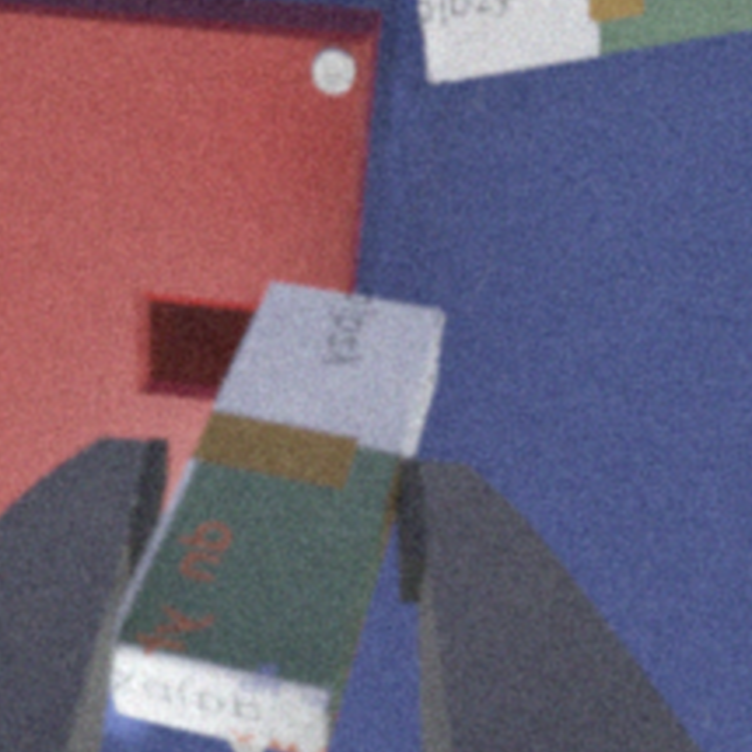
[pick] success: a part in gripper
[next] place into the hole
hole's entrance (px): [219, 352]
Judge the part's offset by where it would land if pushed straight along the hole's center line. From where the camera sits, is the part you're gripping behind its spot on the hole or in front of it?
In front
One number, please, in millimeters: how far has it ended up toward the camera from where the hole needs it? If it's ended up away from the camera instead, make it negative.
+28 mm
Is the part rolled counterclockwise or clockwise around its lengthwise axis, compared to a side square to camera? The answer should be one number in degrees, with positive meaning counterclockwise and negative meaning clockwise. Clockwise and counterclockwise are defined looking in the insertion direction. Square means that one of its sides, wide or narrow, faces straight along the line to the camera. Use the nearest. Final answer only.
+14
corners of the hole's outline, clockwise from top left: [146, 302], [296, 318], [290, 400], [146, 384]
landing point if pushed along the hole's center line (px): [372, 242]
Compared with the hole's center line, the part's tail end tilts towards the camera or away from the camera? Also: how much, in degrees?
away, 19°
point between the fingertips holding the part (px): [283, 467]
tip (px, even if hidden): [355, 330]
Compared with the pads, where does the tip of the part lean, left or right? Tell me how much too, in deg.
right, 13°
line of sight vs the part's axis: 41°
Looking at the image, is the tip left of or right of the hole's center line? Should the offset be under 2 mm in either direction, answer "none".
right
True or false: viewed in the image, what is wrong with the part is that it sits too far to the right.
True
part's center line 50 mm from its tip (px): [252, 605]
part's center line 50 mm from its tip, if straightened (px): [321, 509]
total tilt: 20°
